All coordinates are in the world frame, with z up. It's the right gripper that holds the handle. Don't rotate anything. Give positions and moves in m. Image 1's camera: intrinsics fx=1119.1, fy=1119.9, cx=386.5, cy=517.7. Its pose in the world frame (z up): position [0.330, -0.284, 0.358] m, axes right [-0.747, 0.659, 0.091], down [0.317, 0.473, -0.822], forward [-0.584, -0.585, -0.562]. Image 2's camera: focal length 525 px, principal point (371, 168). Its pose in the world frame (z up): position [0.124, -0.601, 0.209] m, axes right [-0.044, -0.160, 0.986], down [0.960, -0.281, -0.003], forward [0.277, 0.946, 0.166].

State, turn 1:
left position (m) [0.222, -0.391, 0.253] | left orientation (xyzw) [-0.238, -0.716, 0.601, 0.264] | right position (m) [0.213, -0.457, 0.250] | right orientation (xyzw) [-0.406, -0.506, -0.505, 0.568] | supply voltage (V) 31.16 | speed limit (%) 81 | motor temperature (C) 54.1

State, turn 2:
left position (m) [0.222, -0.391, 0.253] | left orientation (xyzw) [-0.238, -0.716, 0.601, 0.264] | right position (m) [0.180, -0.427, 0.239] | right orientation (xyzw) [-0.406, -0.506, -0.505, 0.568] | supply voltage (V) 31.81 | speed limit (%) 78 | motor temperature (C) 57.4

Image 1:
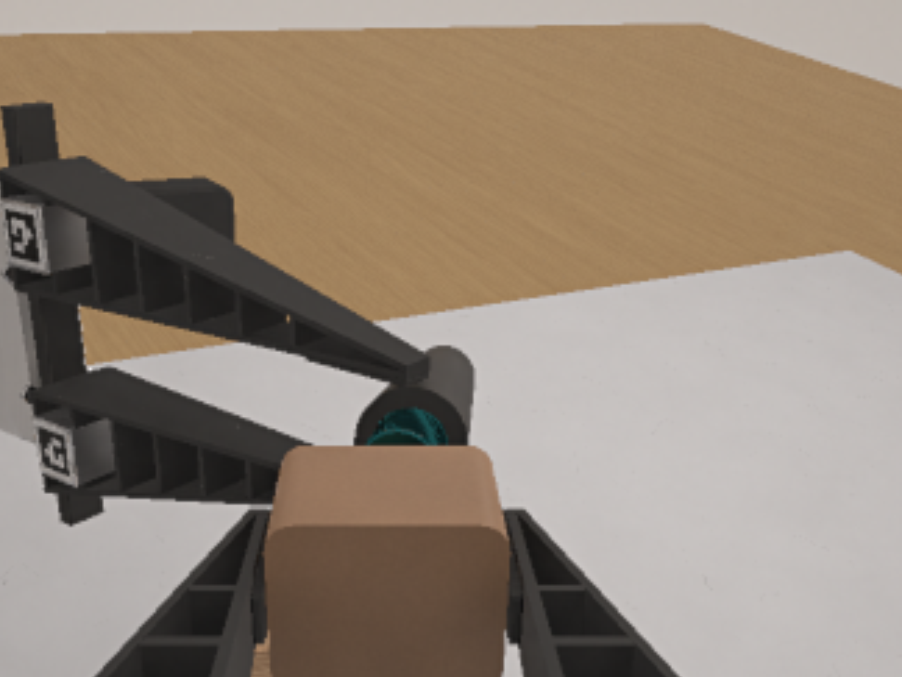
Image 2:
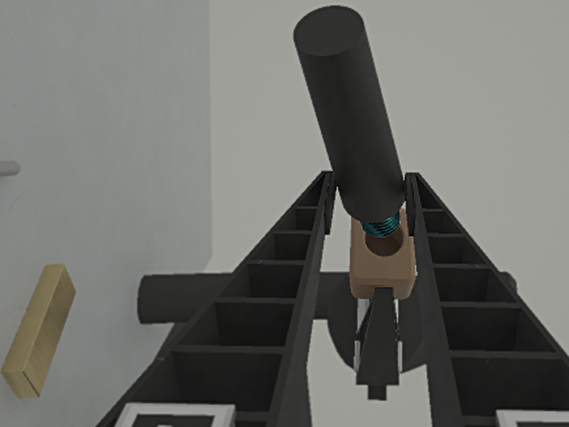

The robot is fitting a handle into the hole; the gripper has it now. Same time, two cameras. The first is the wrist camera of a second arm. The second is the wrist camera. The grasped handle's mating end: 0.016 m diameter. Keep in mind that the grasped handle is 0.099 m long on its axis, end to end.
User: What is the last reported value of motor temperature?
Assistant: 57.4 C

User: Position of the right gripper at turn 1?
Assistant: [0.213, -0.457, 0.250]

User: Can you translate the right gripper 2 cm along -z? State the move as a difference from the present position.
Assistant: [0.000, 0.000, -0.020]
